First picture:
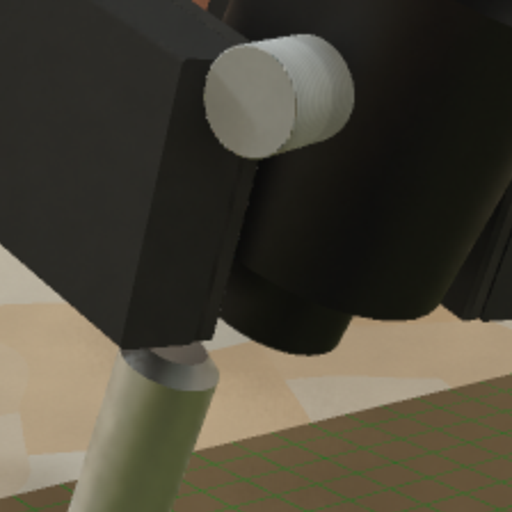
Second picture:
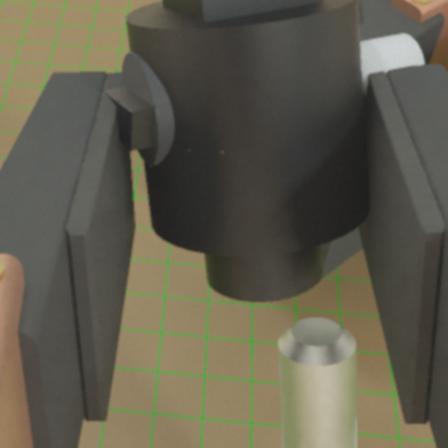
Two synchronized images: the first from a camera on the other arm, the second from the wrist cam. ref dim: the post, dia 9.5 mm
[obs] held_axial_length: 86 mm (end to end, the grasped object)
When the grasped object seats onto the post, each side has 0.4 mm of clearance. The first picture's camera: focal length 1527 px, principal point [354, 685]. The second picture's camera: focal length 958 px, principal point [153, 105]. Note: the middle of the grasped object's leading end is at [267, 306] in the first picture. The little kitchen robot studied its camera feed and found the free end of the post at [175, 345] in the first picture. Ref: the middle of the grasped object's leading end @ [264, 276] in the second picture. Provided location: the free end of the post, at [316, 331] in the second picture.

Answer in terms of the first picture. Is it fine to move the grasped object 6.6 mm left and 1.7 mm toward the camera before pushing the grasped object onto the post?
Not yet. Swing the grasped object's back end 5° left and 2° away from the camera, pivoting on its leading end. Then make that move, and guide it straight on.
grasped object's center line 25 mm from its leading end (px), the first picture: [393, 52]
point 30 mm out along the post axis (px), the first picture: [284, 22]
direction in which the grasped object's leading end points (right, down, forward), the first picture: [-0.44, 0.66, 0.61]
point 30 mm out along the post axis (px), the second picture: [311, 102]
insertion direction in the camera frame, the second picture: [0.08, 0.93, 0.35]
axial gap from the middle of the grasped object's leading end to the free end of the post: 6.1 mm
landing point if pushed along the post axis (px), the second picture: [266, 318]
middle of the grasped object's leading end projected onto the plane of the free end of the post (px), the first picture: [245, 363]
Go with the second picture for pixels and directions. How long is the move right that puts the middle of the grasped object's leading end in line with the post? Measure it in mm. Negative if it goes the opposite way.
6.1
